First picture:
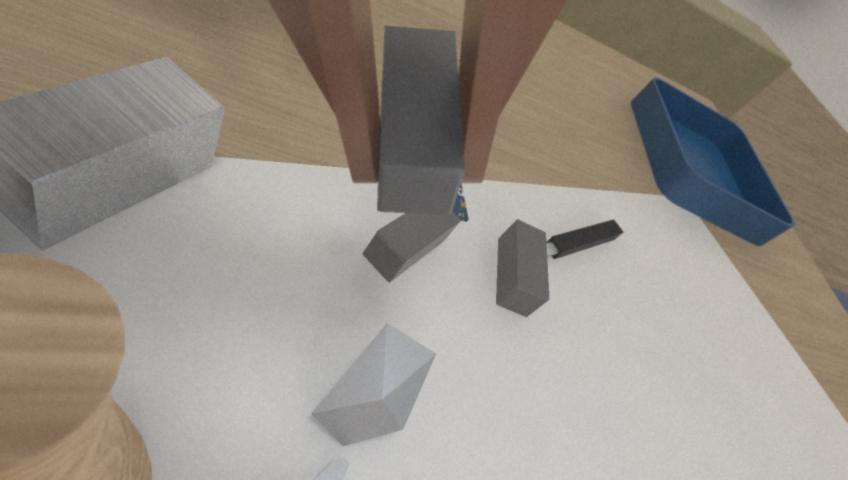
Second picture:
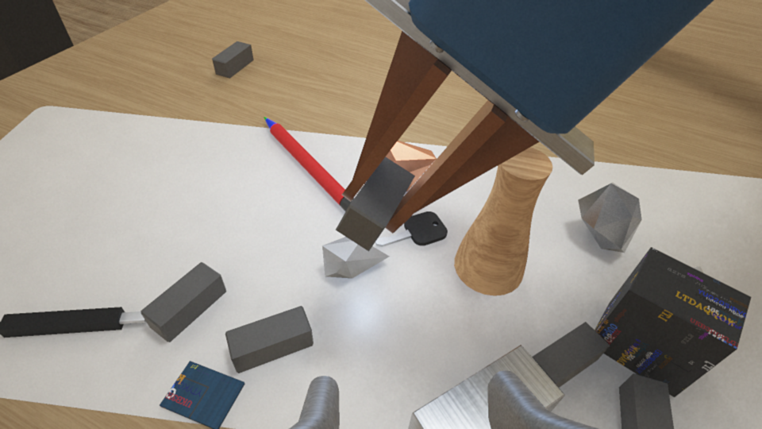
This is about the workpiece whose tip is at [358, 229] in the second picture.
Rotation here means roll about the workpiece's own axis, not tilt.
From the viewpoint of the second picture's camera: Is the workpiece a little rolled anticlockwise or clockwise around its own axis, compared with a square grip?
Anticlockwise
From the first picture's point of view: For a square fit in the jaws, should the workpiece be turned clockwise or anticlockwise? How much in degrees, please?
6 degrees anticlockwise
